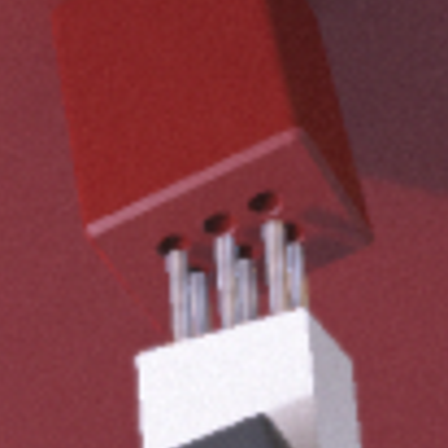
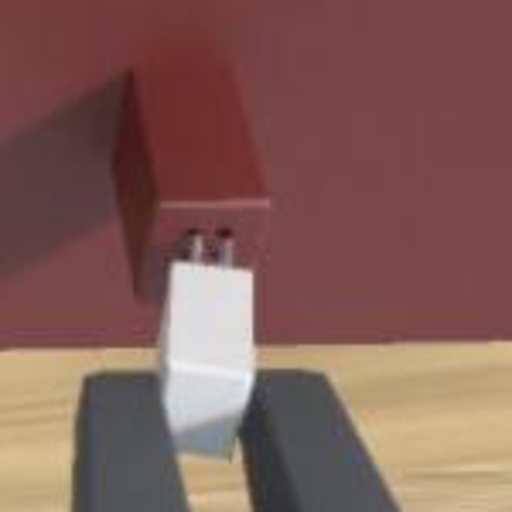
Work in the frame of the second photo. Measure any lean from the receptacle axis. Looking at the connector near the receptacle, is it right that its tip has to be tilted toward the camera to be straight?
Yes

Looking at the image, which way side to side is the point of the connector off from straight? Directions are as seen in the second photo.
Right
